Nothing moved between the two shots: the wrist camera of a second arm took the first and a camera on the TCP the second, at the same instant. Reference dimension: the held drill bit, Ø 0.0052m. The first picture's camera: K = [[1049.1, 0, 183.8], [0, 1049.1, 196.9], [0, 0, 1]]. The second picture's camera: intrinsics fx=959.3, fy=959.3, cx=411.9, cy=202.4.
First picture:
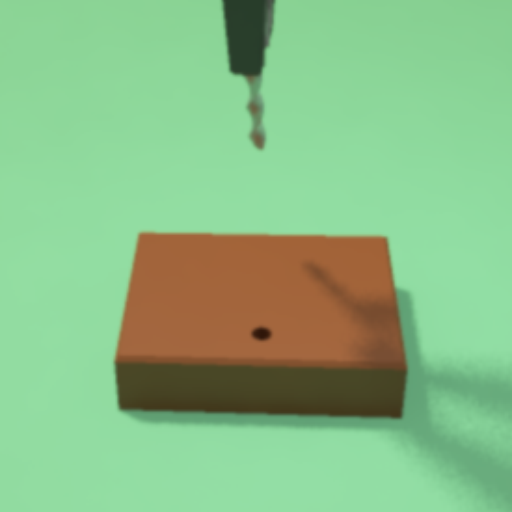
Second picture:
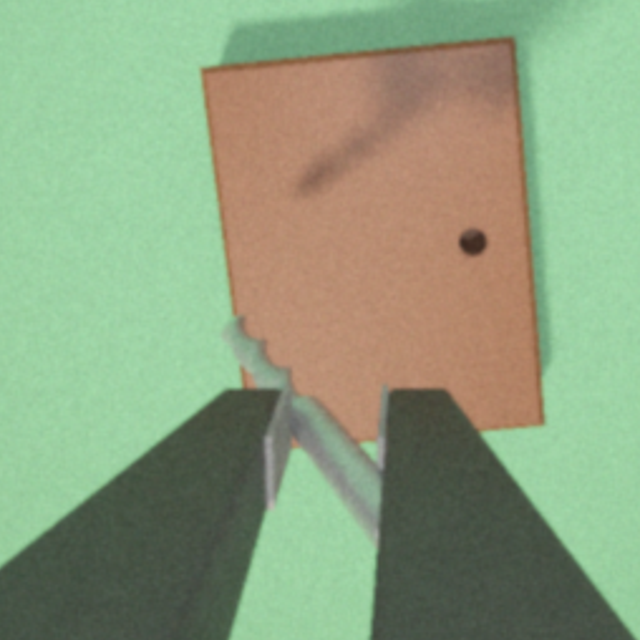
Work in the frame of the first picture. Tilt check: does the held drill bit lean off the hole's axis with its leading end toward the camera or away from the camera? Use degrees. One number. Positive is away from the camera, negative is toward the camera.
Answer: 23
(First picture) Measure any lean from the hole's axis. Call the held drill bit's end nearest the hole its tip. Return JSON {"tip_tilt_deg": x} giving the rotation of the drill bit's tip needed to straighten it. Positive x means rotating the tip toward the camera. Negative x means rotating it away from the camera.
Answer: {"tip_tilt_deg": 23}
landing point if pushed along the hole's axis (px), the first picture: (256, 247)
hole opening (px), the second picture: (473, 242)
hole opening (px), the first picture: (261, 333)
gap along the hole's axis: 36 mm
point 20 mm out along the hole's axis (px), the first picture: (262, 274)
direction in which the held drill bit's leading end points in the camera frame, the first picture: [0.10, 0.56, 0.83]
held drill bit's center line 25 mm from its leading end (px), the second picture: (275, 379)
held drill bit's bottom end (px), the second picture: (233, 327)
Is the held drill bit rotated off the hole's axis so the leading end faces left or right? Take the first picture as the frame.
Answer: right
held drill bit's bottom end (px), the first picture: (257, 144)
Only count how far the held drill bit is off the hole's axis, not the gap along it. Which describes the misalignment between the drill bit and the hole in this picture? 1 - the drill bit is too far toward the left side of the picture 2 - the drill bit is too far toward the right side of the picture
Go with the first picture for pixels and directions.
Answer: 1
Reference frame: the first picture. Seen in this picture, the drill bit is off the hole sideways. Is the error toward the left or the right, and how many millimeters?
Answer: Toward the left, 2 mm
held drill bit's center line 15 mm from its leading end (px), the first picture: (255, 111)
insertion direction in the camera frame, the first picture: [0.03, 0.84, 0.55]
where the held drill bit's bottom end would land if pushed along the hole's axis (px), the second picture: (267, 271)
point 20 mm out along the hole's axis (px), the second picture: (480, 266)
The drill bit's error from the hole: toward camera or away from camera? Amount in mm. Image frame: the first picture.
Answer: Away from camera, 40 mm.
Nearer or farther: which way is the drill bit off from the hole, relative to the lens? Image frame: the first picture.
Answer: Farther
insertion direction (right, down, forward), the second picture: [0.00, -0.17, 0.99]
